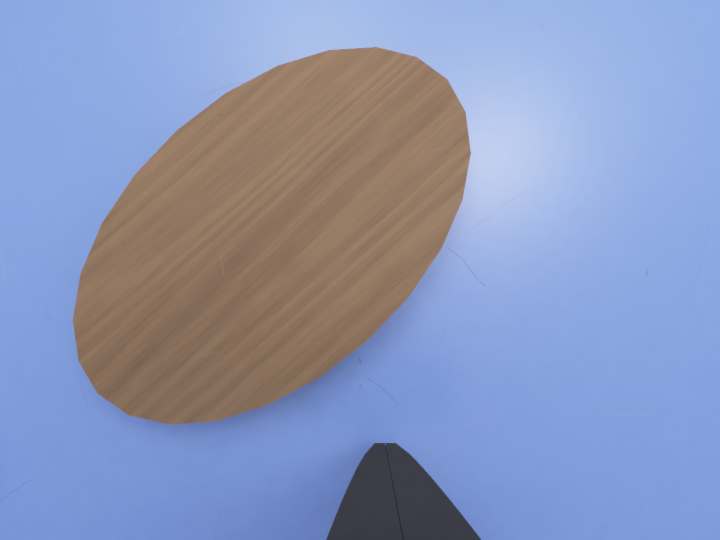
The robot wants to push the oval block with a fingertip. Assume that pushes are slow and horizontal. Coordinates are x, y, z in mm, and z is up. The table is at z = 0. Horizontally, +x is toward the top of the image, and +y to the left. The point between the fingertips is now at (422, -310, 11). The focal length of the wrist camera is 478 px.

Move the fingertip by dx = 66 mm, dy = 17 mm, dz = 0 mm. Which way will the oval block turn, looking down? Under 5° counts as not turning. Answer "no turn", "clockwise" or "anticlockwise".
anticlockwise
